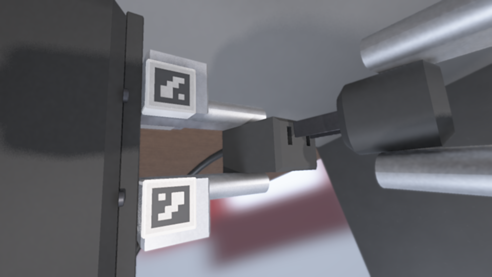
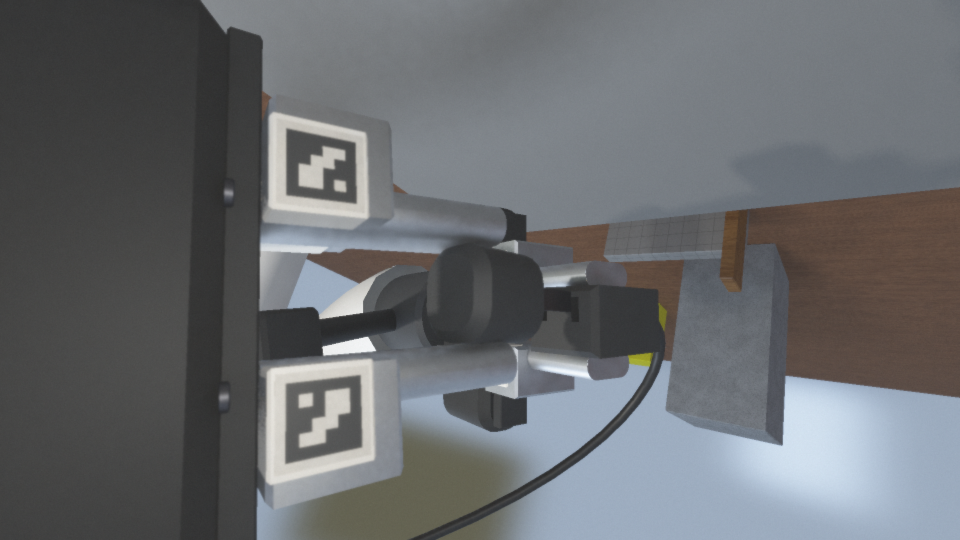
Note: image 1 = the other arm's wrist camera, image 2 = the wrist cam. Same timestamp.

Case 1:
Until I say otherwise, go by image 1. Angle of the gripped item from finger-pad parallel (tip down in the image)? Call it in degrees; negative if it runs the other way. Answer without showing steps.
3

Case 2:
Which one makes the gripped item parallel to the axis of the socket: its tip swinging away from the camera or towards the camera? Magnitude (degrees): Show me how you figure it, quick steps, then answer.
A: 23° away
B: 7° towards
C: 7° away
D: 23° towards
Tip at (302, 130)
30 mm back along its center line: (386, 113)
If it were straight, that would be at (384, 115)
The difference has a component of 3.6 px away from the camera
At about 1.03 px/mm, that's 3.6 / 1.03 = 3.5 mm
Its rear end leans asin(3.5 / 30) = 7° that way, so its tip points towards the camera
=> C

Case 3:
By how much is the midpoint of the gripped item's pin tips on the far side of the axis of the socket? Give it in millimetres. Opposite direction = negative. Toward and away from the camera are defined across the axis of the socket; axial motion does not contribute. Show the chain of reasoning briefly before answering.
Image 1: tip at (302, 130), socket at (299, 136)
Image 2: tip at (552, 302), socket at (558, 309)
Let g be the gap along the axis, d the offset away from image 1's camera, and s the offset downward in image 1
s ≈ -2.1 mm
In image 1 it looks 1.7 mm out along the axis: 0.82 g + 0.58 d + 0.01 s = 1.7
In image 2 it looks 2.0 mm out along the axis: 0.63 g - 0.76 d - 0.14 s = 2.0
Solving: g = 2.3 mm, d = -0.3 mm
=> -0.3

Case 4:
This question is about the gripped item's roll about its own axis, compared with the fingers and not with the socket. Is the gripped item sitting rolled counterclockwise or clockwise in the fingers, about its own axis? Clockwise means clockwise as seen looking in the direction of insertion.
Clockwise

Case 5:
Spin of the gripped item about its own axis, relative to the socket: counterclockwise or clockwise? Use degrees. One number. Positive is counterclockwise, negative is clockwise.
2
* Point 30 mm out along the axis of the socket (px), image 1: (377, 123)
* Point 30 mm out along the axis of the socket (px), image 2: (488, 308)
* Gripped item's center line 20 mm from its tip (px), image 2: (512, 298)
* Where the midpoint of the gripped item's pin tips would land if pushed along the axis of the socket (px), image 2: (556, 303)
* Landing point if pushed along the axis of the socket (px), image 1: (297, 131)
